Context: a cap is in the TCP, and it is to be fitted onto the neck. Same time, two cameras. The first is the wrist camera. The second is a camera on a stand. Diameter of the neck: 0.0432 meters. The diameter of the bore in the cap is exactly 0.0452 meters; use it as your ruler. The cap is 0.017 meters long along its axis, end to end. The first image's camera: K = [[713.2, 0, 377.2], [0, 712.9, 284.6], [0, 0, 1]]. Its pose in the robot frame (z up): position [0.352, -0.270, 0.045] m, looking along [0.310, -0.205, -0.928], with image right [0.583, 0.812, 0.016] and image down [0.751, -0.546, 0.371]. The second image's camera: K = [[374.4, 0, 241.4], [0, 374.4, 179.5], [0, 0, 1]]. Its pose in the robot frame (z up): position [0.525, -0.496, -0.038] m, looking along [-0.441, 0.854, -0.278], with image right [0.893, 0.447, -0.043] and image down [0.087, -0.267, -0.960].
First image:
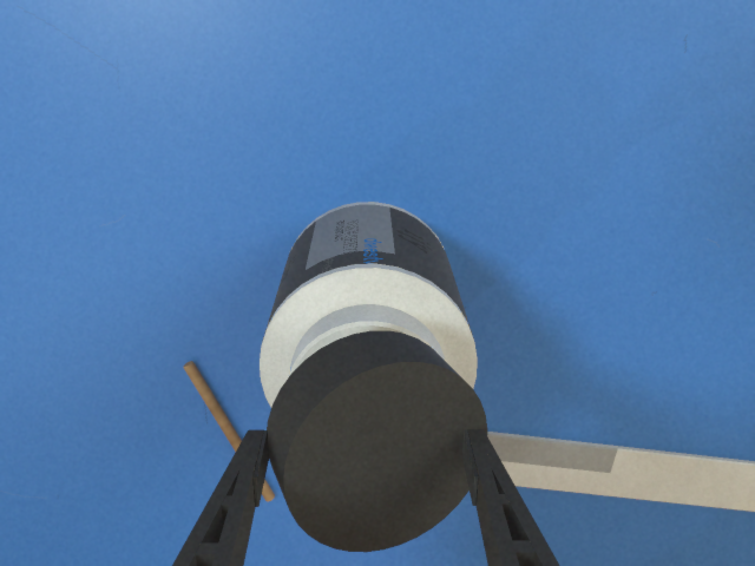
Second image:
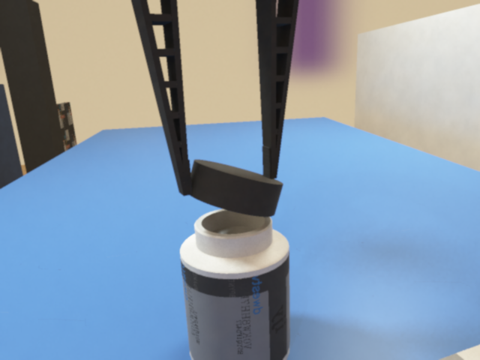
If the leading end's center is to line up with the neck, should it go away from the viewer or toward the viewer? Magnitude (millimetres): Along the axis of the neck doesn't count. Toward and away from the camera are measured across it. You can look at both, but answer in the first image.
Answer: 0 mm

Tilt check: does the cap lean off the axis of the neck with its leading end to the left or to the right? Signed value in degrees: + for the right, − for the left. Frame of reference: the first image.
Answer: -20

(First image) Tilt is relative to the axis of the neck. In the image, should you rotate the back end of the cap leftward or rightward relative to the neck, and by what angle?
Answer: Leftward, 20°

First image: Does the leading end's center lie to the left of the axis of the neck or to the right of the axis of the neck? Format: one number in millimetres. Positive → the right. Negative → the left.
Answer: -1

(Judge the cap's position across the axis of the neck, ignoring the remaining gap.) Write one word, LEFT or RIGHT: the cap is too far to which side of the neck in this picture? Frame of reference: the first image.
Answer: LEFT
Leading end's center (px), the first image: (364, 422)
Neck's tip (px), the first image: (368, 397)
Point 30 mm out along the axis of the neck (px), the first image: (369, 466)
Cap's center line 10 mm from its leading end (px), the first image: (379, 443)
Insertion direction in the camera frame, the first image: [-0.02, -0.37, 0.93]
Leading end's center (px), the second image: (230, 202)
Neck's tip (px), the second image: (233, 220)
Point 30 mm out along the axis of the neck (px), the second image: (230, 168)
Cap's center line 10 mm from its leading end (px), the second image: (235, 184)
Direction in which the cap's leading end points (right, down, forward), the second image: [-0.26, 0.96, 0.11]
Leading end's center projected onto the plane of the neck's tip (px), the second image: (231, 221)
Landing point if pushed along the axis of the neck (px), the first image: (364, 398)

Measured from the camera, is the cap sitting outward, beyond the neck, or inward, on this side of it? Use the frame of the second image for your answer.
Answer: Inward

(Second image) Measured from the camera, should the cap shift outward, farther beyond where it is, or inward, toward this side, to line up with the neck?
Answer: Outward
